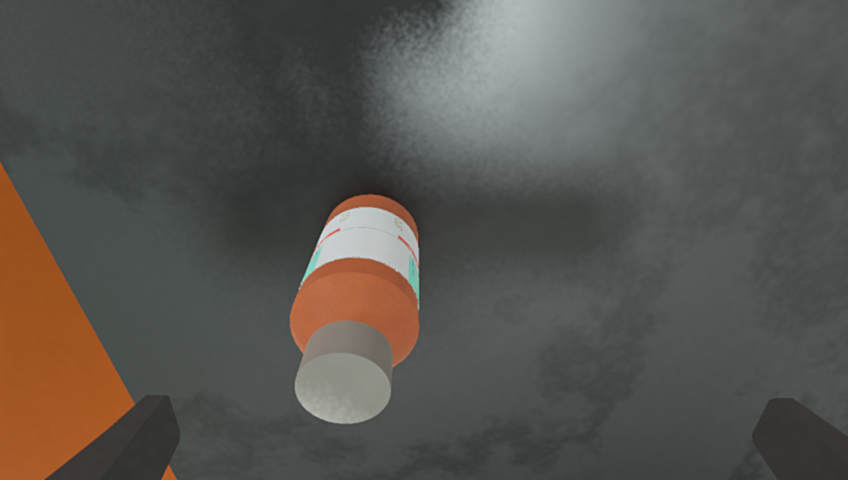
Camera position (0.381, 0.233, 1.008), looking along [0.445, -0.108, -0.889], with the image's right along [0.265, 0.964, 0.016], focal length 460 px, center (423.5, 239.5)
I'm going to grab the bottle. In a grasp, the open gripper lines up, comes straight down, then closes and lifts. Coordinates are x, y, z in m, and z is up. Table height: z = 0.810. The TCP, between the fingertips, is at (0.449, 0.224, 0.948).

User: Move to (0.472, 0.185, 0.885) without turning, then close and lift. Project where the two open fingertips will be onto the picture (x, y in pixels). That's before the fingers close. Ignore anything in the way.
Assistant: (190, 337) and (513, 340)

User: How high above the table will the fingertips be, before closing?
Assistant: 0.075 m

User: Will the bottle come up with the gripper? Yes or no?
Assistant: Yes

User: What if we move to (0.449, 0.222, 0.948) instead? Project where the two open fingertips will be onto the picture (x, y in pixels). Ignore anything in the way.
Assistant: (162, 417) and (746, 419)
